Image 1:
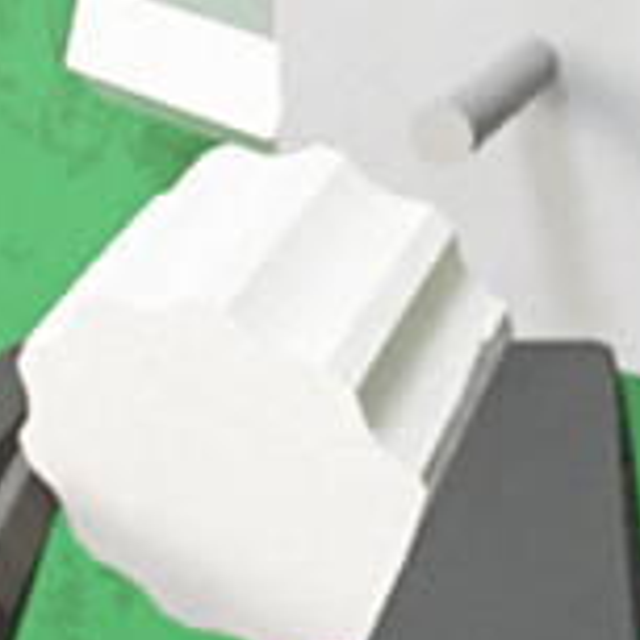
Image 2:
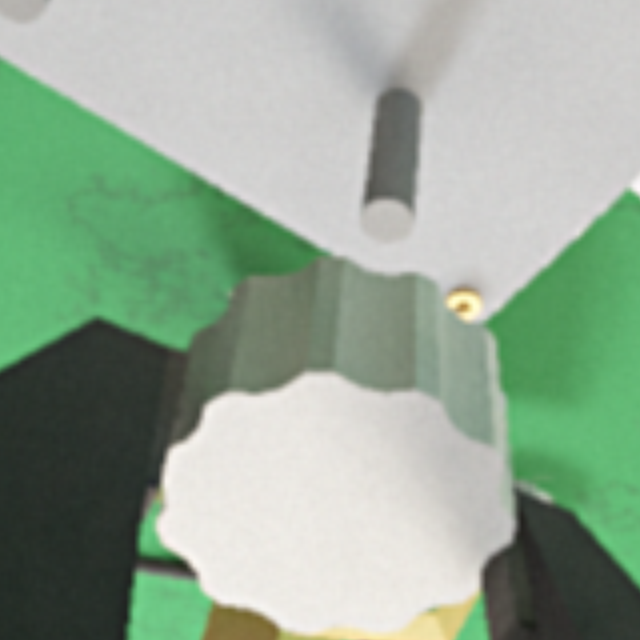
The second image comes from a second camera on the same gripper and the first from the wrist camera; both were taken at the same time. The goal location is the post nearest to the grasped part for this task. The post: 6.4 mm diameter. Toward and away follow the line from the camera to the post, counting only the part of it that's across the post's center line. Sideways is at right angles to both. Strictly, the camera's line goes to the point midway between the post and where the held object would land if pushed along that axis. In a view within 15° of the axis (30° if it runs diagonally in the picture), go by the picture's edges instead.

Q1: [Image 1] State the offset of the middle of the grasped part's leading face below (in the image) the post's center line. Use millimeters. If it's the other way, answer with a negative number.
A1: +5.1

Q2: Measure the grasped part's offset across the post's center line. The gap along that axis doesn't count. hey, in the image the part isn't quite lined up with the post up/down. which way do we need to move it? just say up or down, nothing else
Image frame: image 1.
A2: up

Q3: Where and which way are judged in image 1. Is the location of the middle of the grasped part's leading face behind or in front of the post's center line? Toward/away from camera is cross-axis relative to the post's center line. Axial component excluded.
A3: In front

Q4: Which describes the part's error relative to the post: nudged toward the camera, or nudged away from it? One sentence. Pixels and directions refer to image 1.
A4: It's nudged toward the camera.

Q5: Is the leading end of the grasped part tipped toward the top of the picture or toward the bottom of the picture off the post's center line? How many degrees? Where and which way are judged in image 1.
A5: 7 degrees up

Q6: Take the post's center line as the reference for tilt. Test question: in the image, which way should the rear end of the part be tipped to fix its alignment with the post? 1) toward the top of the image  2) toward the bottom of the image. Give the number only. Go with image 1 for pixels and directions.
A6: 1
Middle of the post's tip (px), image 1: [440, 136]
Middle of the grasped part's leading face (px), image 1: [320, 333]
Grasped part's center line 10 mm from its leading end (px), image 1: [262, 423]
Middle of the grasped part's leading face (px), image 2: [343, 392]
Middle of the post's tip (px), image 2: [387, 222]
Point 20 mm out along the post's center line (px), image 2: [374, 341]
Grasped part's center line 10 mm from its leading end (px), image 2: [337, 462]
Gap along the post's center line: 32.2 mm
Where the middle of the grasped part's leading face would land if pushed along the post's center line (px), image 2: [369, 188]
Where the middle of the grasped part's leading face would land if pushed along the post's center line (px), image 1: [484, 170]

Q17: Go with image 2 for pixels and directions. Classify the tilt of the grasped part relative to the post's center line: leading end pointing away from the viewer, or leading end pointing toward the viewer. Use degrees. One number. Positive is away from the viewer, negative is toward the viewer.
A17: +8
